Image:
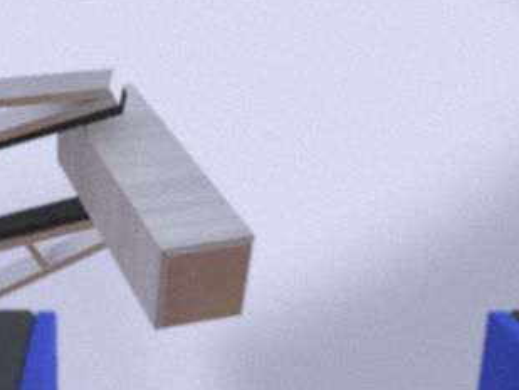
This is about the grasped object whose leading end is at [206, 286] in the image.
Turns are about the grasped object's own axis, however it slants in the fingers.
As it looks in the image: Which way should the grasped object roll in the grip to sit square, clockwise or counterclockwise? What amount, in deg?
counterclockwise, 30°
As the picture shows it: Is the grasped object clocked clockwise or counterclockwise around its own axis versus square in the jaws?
clockwise
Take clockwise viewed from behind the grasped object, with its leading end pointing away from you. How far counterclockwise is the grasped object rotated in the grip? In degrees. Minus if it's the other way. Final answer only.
+30
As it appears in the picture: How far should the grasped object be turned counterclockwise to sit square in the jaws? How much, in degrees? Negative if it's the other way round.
+30
